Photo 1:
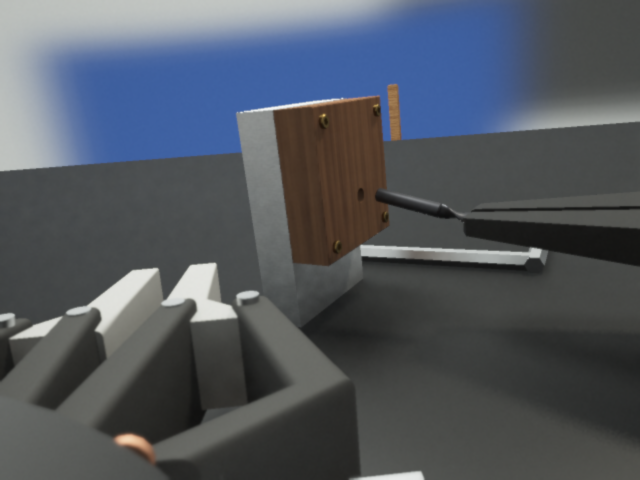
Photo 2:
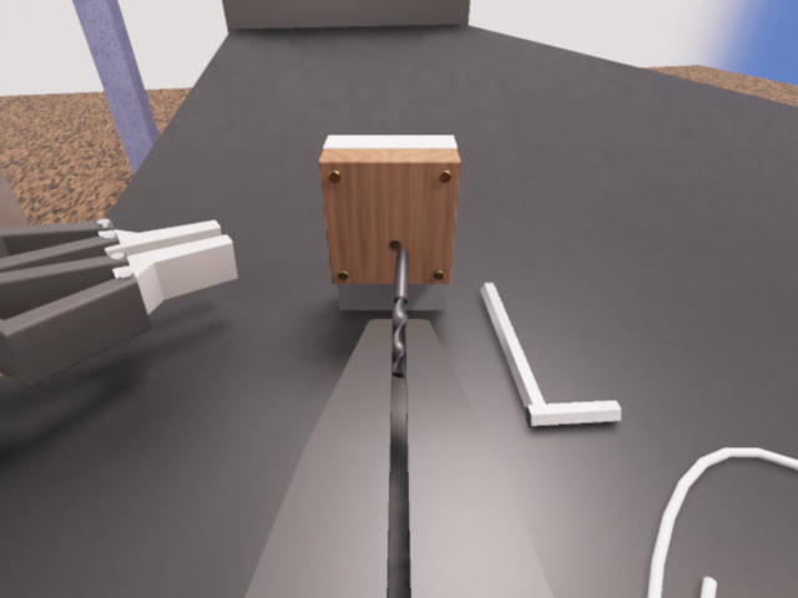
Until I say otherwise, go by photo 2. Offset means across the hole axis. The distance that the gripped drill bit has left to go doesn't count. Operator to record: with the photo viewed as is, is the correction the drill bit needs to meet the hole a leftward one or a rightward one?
Leftward

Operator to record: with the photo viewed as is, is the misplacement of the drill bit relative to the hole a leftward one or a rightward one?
Rightward

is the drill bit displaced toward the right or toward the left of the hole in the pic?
toward the right

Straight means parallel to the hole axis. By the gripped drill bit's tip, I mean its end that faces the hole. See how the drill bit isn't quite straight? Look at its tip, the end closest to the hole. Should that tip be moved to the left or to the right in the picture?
Left

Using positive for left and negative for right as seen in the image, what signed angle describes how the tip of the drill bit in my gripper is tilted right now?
-2.0°

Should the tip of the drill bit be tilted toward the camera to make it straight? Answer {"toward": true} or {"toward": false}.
{"toward": false}

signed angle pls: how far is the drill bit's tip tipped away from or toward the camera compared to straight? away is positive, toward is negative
-12.8°

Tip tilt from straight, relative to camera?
12.8° toward the camera.
